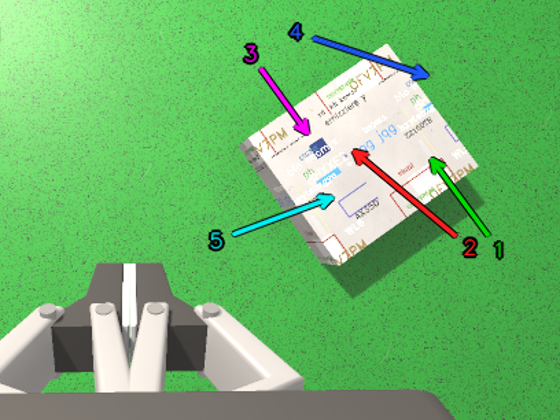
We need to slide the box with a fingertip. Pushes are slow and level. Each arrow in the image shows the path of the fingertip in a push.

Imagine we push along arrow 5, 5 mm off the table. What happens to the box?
It slides, and turns counterclockwise by about 20° (seen from above).
